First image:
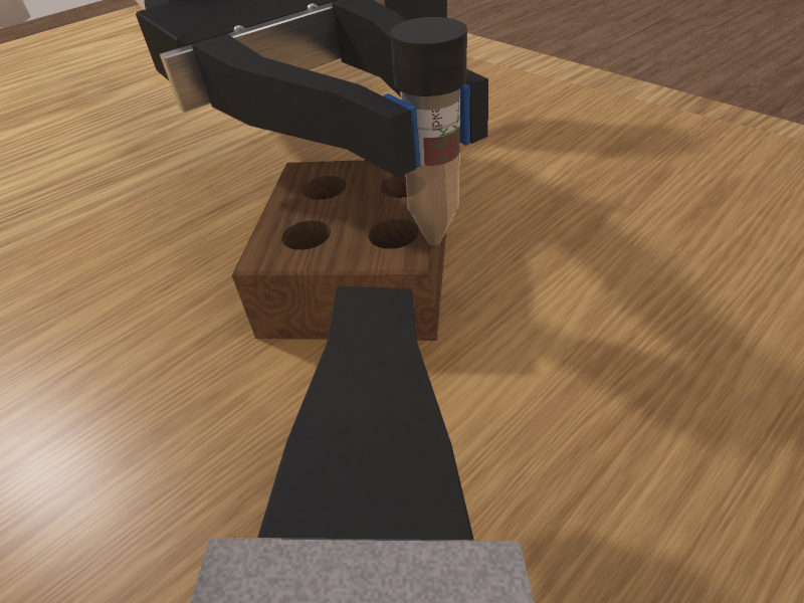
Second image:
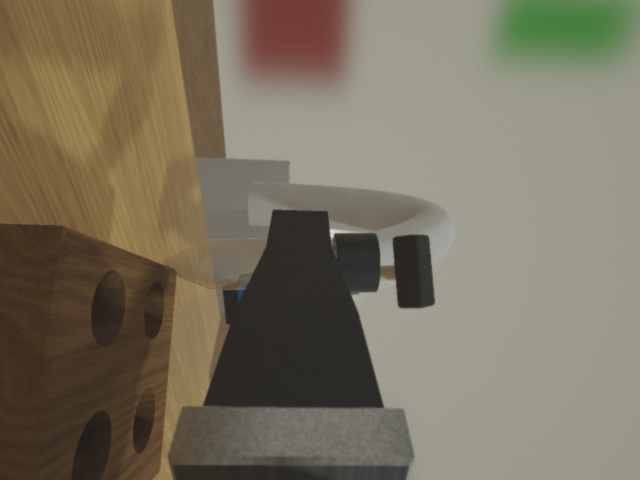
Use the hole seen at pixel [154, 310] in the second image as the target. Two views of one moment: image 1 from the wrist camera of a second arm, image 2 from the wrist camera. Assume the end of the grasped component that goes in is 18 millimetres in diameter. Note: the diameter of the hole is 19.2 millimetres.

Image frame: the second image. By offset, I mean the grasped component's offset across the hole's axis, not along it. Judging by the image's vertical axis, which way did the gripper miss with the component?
Up
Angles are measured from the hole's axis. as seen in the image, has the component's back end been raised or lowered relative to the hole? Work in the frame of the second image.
it's been raised.
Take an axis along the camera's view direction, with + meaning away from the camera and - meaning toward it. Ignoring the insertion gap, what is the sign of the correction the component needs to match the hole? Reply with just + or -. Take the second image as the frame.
-
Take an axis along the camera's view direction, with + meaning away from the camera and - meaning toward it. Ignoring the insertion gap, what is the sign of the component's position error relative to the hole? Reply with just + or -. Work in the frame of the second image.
+
